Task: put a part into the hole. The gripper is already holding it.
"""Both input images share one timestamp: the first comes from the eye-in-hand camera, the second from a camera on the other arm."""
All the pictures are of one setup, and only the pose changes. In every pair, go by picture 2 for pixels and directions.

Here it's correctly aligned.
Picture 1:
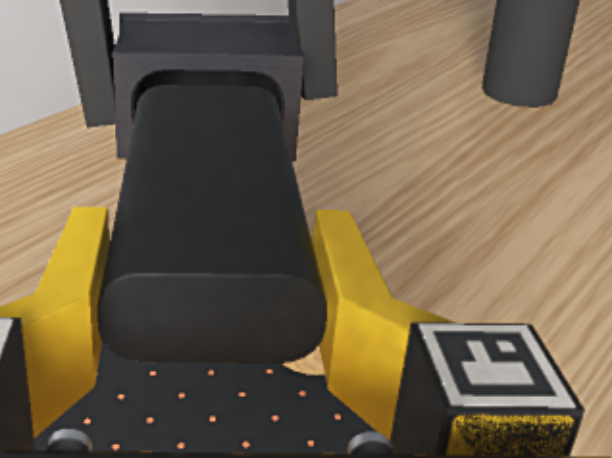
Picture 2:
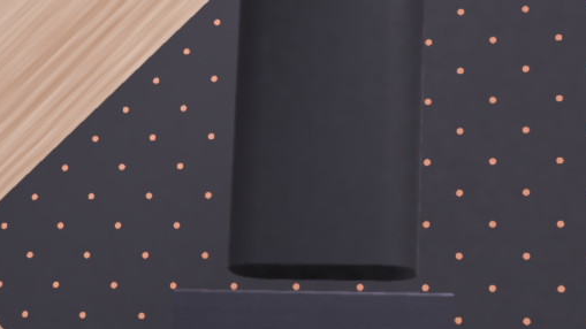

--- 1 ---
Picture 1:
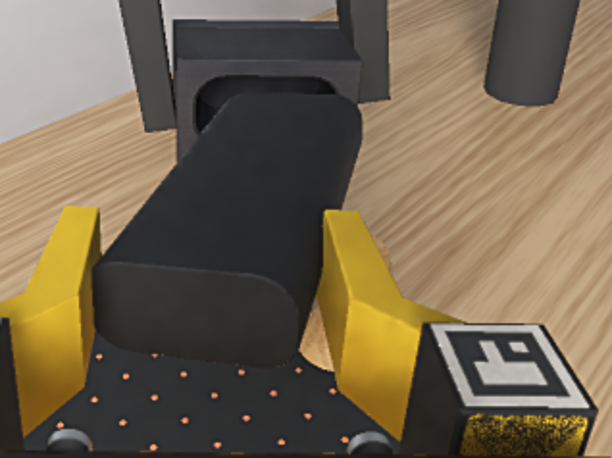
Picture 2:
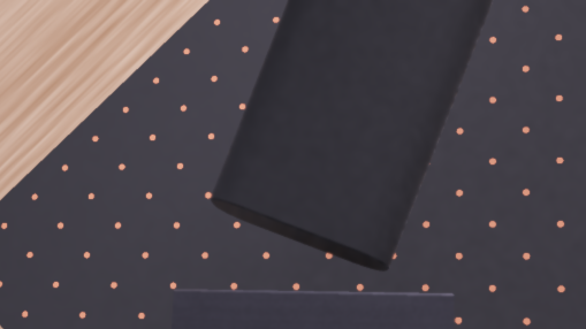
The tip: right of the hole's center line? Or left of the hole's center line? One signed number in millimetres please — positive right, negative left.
-5.0
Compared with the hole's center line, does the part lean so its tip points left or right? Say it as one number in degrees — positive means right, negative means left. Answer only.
-19
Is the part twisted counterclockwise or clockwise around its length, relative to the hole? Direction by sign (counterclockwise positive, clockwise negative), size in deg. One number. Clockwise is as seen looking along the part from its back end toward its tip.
7
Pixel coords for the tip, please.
(298, 236)
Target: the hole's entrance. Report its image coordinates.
(321, 301)

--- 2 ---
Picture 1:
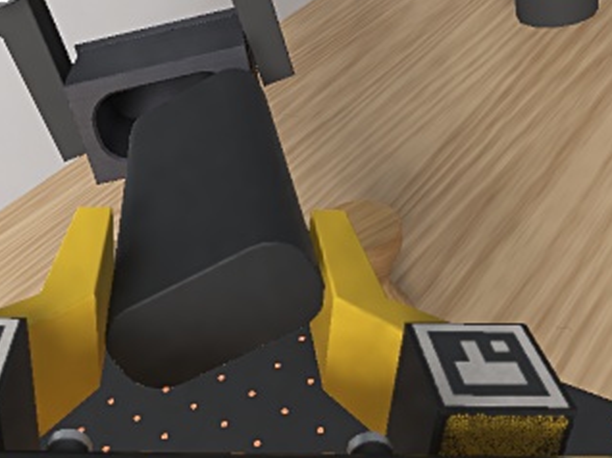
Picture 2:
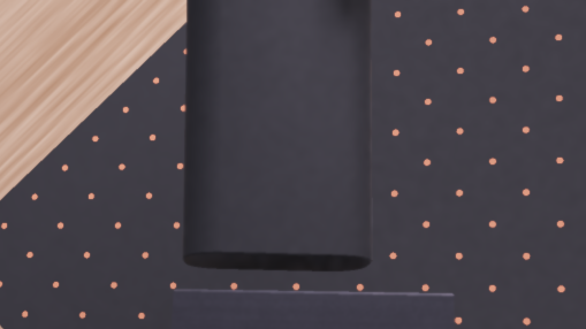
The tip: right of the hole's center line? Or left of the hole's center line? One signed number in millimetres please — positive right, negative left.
-9.2
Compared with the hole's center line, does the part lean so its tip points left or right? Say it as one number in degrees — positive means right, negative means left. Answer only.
2
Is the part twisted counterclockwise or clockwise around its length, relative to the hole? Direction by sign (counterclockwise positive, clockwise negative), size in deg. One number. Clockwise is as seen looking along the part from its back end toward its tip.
16
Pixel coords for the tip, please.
(277, 263)
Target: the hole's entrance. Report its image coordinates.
(321, 301)
